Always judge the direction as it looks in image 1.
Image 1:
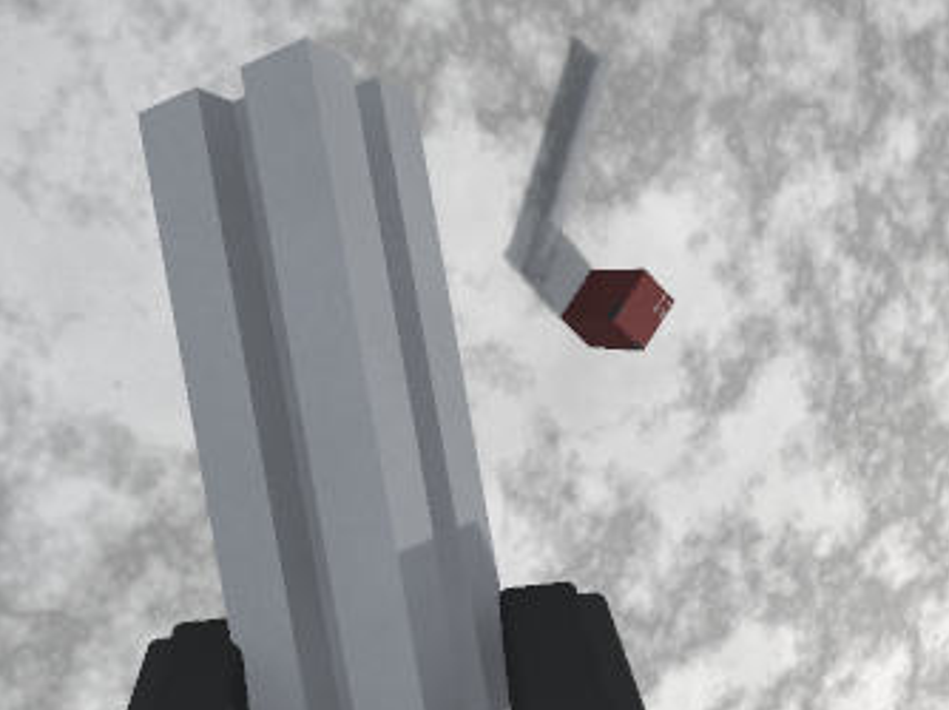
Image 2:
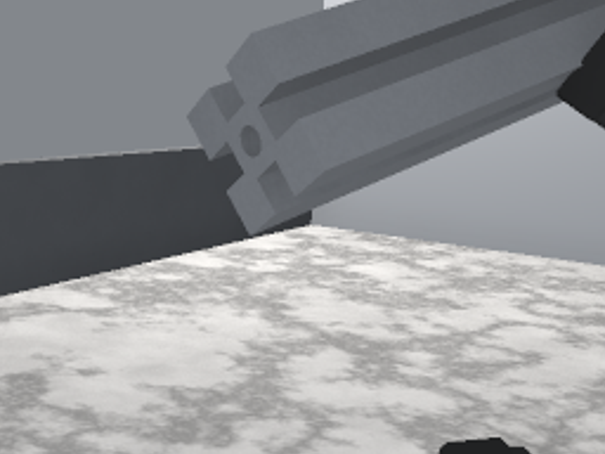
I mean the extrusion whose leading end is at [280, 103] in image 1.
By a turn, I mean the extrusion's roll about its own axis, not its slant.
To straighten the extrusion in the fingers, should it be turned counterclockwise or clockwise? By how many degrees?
Clockwise, 27.6 deg
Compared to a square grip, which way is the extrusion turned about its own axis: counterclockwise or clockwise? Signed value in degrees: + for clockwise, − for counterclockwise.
-27.6
